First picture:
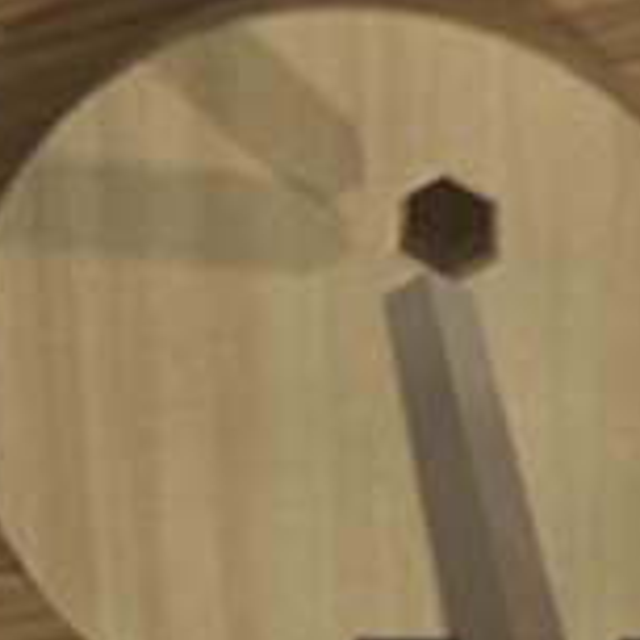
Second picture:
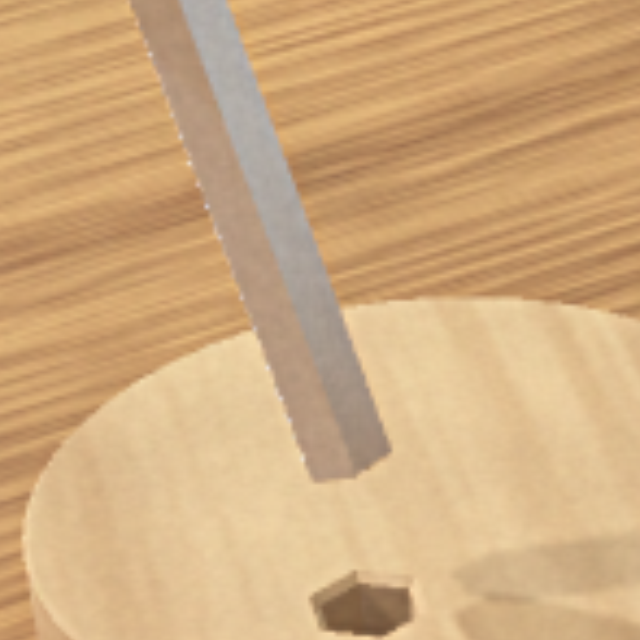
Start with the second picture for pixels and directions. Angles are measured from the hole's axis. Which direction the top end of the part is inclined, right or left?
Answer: It is inclined to the left.
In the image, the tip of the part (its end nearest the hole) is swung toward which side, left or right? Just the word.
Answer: right
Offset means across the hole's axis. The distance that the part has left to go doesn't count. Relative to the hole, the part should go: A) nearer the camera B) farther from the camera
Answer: A
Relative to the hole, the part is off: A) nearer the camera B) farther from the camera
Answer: B
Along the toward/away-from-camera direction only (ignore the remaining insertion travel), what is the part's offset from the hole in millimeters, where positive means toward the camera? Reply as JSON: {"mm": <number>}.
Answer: {"mm": -3}
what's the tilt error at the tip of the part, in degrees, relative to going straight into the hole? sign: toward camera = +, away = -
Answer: +9°
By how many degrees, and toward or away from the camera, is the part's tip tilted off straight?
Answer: 9 degrees, toward the camera.
